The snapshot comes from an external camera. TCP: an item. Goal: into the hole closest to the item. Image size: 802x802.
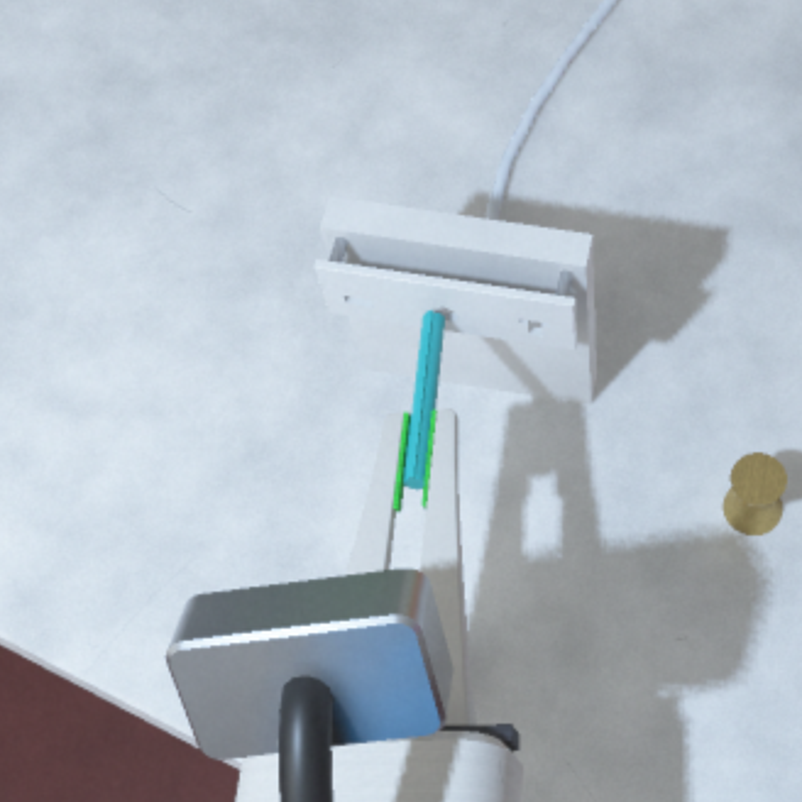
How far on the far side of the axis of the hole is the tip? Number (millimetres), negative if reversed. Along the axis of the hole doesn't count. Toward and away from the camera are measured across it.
+1
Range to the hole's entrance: 59.5 cm
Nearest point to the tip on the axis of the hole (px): x=445, y=319
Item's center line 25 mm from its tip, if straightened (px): x=418, y=377
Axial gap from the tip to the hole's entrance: 2 mm
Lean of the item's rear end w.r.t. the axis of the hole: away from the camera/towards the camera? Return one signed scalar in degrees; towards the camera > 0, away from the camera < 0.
+6
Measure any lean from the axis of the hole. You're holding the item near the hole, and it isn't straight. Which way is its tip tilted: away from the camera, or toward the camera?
away
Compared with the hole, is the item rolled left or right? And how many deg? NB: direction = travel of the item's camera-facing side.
Hard to tell from this view: somewhere between 46 degrees left and 3 degrees left. A closer look or another angle would help.
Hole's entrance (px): x=446, y=315
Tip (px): x=433, y=318
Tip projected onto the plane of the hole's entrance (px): x=435, y=313
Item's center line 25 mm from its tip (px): x=427, y=375
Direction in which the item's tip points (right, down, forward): [0.03, -0.84, 0.54]
